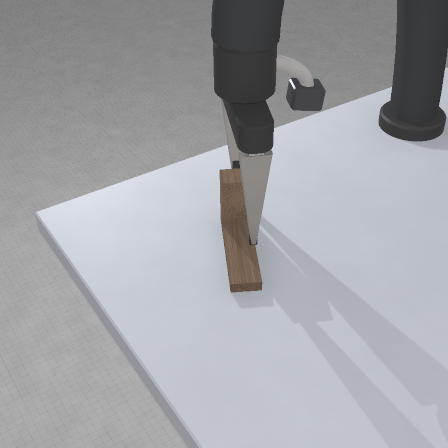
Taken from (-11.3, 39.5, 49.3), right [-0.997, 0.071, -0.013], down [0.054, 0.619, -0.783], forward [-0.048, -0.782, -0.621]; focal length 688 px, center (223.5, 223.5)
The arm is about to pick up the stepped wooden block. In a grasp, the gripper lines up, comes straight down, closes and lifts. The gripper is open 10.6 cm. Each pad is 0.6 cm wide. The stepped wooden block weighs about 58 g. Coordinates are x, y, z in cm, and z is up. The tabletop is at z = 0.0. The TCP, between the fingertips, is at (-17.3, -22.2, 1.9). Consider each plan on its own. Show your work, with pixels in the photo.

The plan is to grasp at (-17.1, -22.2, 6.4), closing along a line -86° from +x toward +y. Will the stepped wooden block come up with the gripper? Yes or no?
Open fingertips: (234, 152) and (251, 207)
Their height above the table: 6.4 cm
Way in: clear.
The fingers overlap it by 0.5 cm from their tips.
Width at the pads: 2.6 cm
Once gripped, the pads press on it head-on.
Weight: about 58 g
Center of mass: (237, 221), 2.5 cm horizontally from the middle of where it's gripped
The pads can hold that.
Answer: Yes

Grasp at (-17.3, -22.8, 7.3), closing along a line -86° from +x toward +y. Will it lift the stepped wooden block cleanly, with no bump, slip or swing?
Open fingertips: (235, 143) and (252, 197)
Their height above the table: 7.3 cm
Way in: clear.
Between the pads: nothing. They close 0.3 cm short of it.
Answer: No.
